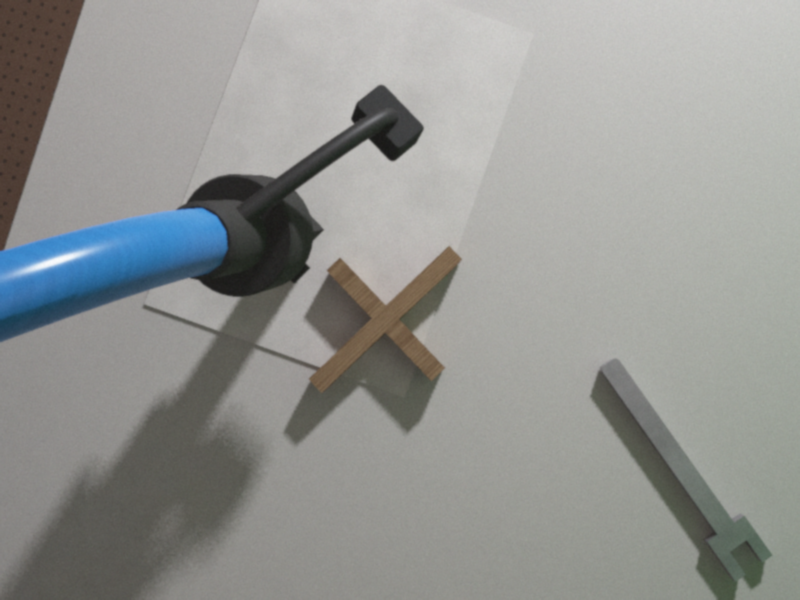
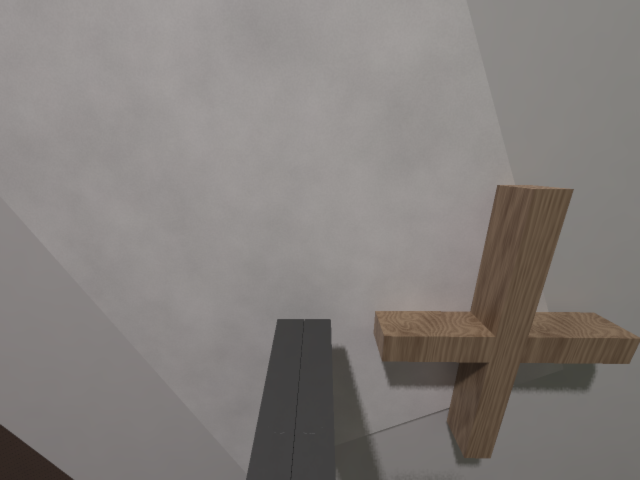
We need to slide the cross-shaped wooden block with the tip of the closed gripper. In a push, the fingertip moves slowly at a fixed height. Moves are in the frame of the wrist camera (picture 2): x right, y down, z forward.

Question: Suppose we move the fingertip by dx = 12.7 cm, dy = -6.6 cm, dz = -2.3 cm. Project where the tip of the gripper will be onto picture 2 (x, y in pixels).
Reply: (579, 204)

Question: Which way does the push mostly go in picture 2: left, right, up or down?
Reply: right

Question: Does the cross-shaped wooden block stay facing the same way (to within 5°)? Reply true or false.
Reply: false
